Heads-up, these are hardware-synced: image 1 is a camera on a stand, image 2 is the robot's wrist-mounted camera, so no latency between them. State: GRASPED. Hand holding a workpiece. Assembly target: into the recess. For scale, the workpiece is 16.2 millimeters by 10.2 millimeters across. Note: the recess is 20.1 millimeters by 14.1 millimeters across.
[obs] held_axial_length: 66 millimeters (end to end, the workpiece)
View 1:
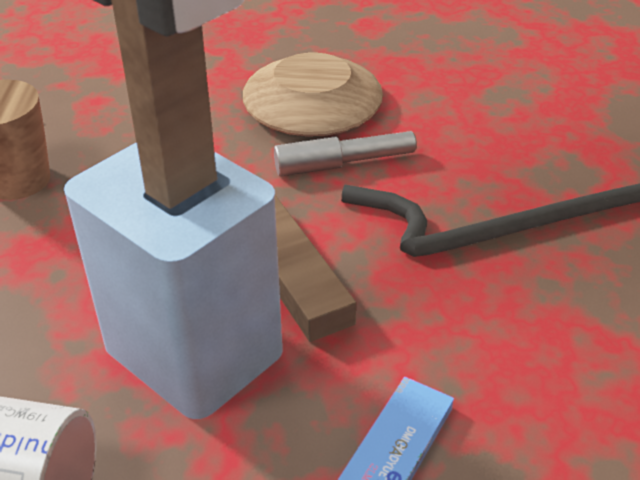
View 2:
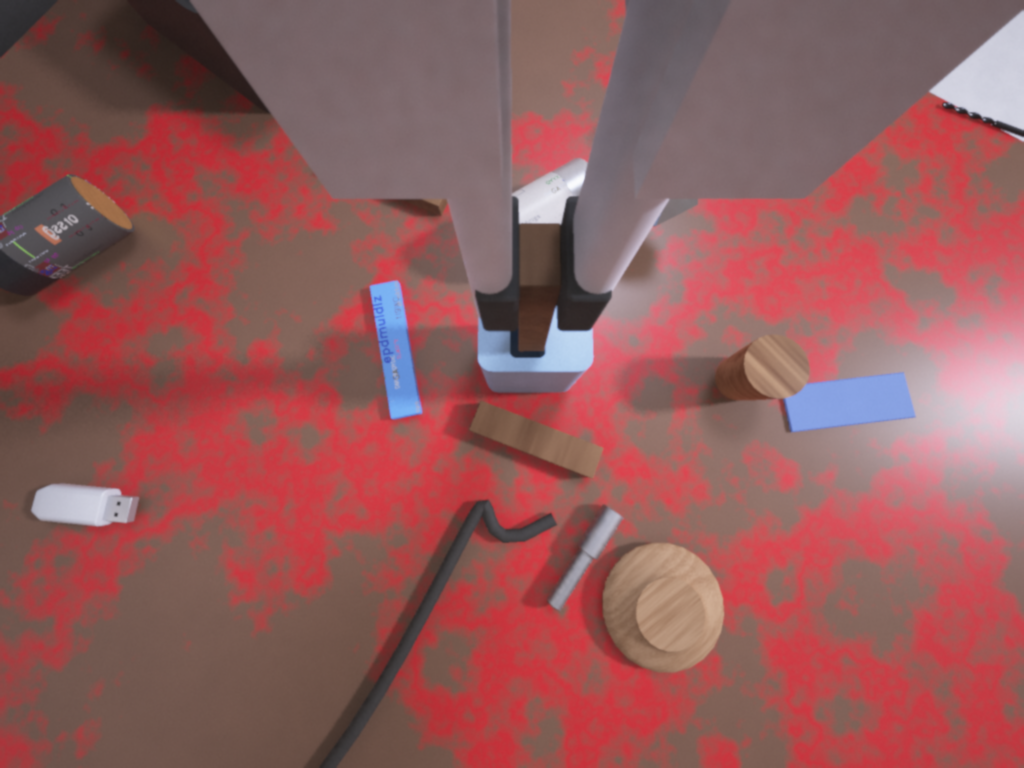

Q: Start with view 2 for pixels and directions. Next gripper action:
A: Move the workpiece 1 mm left. Then slide it straight in.
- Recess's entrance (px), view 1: [187, 188]
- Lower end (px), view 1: [181, 186]
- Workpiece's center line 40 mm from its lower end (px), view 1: [162, 47]
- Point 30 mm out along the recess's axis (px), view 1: [173, 86]
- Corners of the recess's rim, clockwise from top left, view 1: [138, 195], [198, 159], [234, 181], [175, 219]
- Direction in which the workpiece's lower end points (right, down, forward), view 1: [0.00, 0.74, 0.67]
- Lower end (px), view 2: [531, 331]
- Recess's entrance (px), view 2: [527, 332]
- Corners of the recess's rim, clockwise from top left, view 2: [509, 308], [545, 308], [545, 357], [509, 357]
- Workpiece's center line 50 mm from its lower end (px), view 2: [537, 280]
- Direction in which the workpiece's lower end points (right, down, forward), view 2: [0.01, 0.16, 0.99]
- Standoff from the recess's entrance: 0 mm
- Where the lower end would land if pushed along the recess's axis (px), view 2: [531, 331]
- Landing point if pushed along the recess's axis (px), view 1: [181, 186]
